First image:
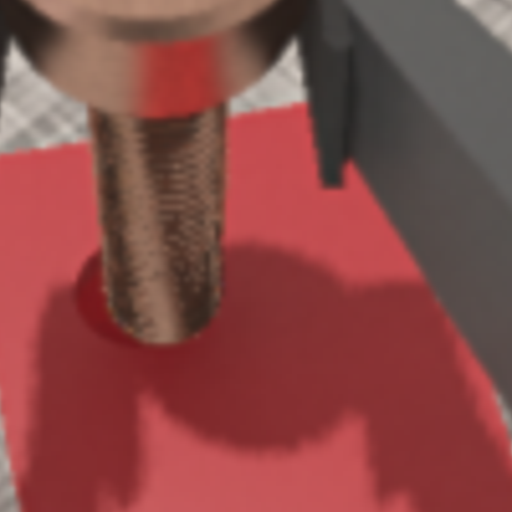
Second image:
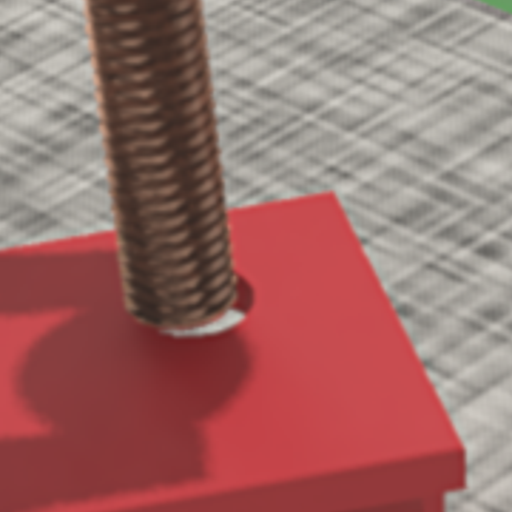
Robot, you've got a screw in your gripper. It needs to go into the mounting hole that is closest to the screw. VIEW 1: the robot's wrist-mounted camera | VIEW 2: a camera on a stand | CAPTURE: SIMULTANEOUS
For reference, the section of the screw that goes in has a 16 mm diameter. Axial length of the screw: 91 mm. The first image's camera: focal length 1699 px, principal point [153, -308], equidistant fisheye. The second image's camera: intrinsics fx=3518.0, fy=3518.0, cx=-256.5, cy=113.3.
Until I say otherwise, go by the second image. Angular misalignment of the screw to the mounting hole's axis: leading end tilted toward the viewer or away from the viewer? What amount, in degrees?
1° toward
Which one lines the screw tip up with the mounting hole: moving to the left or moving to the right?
Right
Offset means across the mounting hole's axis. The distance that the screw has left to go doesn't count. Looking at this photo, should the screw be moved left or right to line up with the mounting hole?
It should be moved right.
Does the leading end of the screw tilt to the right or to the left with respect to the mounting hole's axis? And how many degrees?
2° right
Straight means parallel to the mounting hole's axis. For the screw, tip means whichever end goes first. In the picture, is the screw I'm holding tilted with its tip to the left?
No
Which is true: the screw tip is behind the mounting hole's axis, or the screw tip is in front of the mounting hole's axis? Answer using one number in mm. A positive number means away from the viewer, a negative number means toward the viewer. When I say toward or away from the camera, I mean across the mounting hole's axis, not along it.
-4
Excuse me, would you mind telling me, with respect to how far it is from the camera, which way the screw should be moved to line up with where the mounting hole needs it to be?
Farther from the camera
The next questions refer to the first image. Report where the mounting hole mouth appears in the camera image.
[136, 291]
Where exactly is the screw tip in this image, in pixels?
[164, 293]
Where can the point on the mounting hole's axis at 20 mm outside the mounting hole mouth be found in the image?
[135, 223]
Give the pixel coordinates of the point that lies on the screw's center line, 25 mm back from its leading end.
[161, 213]
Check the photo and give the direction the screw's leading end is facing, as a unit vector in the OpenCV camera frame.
[0.02, 0.69, 0.72]
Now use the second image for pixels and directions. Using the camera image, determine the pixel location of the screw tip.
[181, 301]
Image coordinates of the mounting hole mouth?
[193, 299]
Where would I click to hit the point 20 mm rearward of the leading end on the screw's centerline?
[165, 179]
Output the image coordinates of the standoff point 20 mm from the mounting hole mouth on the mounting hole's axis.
[183, 178]
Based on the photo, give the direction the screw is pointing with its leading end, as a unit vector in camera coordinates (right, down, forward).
[0.17, 0.86, 0.49]
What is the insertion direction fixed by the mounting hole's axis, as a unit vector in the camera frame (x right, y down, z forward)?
[0.13, 0.85, 0.51]
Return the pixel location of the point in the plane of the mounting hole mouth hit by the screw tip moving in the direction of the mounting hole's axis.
[182, 315]
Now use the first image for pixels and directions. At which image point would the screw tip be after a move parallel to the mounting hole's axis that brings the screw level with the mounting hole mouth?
[164, 300]
